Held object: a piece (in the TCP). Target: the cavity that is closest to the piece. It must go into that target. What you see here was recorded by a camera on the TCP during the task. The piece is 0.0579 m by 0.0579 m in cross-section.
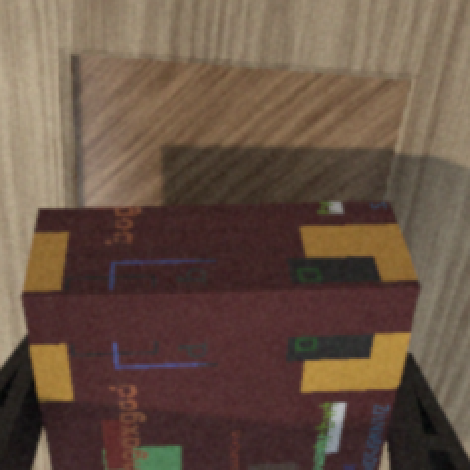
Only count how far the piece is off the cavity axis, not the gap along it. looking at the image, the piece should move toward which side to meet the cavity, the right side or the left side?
the right side
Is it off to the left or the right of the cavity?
left
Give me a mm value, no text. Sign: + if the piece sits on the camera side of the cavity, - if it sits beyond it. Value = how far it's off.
-10
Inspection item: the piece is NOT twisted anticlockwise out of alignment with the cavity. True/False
False
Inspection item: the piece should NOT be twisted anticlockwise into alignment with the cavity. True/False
True
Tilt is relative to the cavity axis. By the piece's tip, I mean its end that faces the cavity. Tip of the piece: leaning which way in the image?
Left
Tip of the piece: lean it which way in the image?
Right
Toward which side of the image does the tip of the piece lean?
Left
